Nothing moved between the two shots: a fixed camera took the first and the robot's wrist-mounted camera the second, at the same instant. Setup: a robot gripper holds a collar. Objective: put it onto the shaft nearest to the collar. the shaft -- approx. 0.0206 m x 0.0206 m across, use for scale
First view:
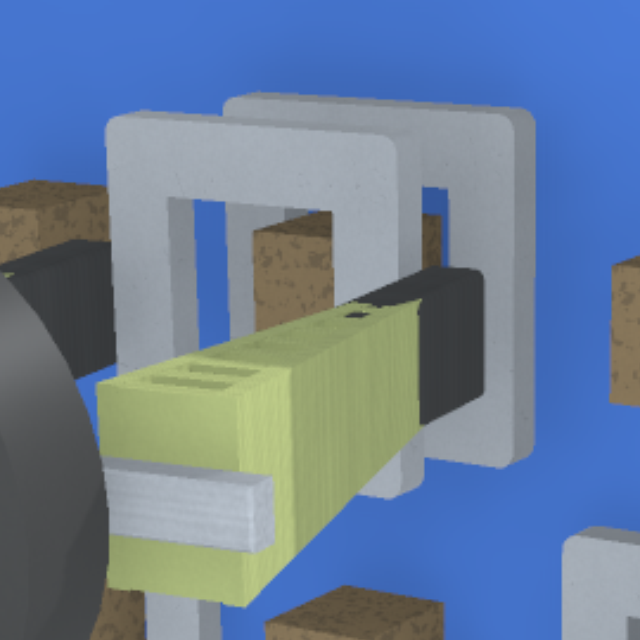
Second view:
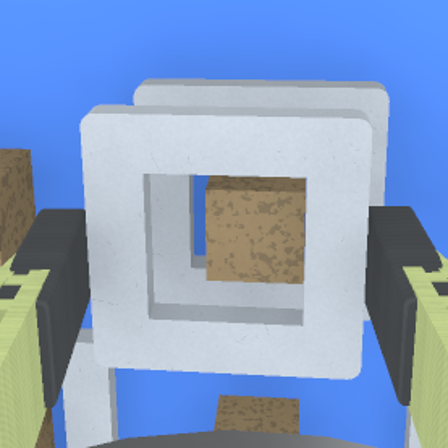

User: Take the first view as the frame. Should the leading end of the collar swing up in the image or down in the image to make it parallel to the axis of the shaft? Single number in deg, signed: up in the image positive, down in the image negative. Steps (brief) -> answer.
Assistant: Leading end at (276, 297)
10 mm back along its center line: (239, 310)
If it were straight, that would be at (239, 310)
The difference has a component of 0.1 px up in the image
At about 6.46 px/mm, that's 0.1 / 6.46 = 0.0 mm
Its tail end leans asin(0.0 / 10) = 0° that way
So: 0
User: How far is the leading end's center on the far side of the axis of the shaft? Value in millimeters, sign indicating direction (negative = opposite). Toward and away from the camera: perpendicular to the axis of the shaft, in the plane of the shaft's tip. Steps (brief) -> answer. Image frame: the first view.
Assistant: The first view: leading end at (276, 297), shaft at (306, 301)
The second view: leading end at (227, 237), shaft at (254, 237)
Let g be the gap along the axis, d the offset away from the first view's camera, and s the offset downward in the first view
s ≈ -2.0 mm
In the first view it looks 4.4 mm out along the axis: 0.6 g + 0.8 d = 4.4
In the second view it looks -5.6 mm across the axis (right is positive): -0.9 d + 0.45 s = -5.6
Solving: g = 0.4 mm, d = 5.2 mm
So: +5.2
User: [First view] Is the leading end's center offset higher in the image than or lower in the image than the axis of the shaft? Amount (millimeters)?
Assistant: Higher, 2.0 mm
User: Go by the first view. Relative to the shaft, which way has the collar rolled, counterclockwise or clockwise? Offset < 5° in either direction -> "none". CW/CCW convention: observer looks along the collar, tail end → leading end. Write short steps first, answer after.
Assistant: Across its leading end, its midline runs from (271, 118) to (281, 468)
Matched to the shaft, that would run from (271, 118) to (281, 468)
So it's rolled about 0°
So: none
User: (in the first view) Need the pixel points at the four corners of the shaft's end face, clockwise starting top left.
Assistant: (251, 231), (359, 241), (361, 371), (256, 358)
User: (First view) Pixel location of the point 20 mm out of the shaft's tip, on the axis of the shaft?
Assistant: (232, 326)
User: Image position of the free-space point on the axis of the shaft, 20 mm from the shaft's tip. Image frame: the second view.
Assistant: (248, 282)
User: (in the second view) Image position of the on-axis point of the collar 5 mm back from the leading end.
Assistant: (225, 247)
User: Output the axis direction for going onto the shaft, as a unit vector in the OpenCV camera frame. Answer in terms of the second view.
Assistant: [0.09, -0.29, 0.95]
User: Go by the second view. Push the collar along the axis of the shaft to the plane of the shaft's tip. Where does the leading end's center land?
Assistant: (227, 236)
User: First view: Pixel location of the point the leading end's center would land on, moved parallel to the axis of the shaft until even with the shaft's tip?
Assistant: (277, 297)
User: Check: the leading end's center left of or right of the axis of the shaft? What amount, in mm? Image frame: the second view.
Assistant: Left, 5.6 mm
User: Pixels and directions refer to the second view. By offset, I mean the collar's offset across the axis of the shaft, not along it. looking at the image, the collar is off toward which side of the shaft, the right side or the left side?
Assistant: the left side
